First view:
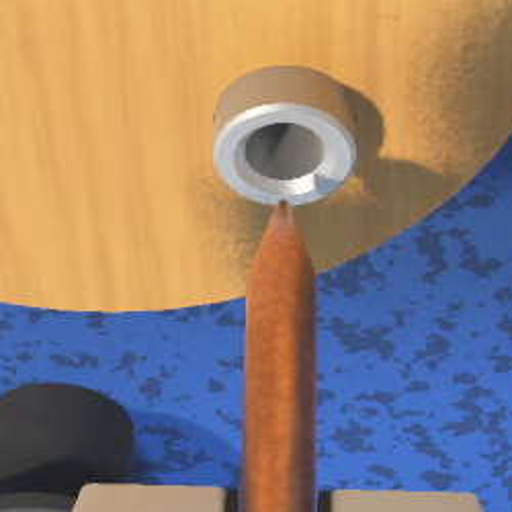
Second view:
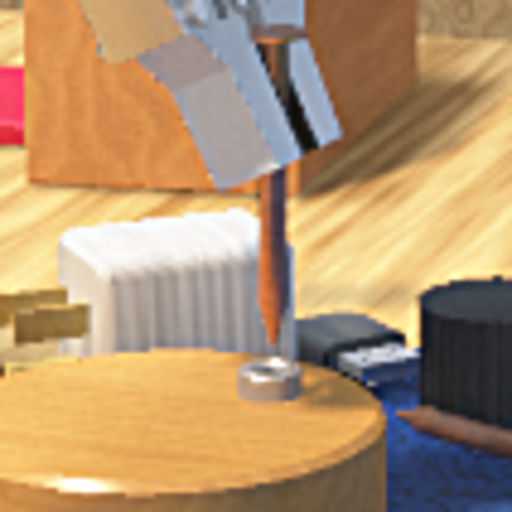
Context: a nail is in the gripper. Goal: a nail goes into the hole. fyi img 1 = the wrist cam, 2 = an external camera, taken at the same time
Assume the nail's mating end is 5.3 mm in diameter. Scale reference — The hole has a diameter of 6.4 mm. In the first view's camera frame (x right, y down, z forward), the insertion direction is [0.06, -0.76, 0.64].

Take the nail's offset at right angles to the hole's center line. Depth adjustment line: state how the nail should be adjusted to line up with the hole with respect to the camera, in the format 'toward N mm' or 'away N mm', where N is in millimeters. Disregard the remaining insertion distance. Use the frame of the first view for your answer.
toward 1 mm

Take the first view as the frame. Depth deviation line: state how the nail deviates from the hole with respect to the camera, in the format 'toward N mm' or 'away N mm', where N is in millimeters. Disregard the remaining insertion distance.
away 1 mm

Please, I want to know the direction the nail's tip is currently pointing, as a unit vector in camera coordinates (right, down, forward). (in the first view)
[0.06, -0.77, 0.64]

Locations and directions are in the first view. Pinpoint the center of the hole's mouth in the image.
[284, 159]

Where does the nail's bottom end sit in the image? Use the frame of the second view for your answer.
[273, 345]

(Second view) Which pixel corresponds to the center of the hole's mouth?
[269, 367]

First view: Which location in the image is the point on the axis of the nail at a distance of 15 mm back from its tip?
[280, 352]

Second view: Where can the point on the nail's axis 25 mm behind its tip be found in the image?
[273, 206]

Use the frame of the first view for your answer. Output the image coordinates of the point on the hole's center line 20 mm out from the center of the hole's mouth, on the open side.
[281, 354]

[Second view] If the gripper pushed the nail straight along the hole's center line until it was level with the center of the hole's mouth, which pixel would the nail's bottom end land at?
[273, 368]

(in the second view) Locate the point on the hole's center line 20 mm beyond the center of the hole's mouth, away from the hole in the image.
[269, 256]

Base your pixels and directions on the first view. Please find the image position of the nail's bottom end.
[283, 202]

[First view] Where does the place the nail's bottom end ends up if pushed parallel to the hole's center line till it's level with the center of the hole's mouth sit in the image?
[283, 165]

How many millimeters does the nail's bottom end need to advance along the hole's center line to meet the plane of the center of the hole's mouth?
4 mm
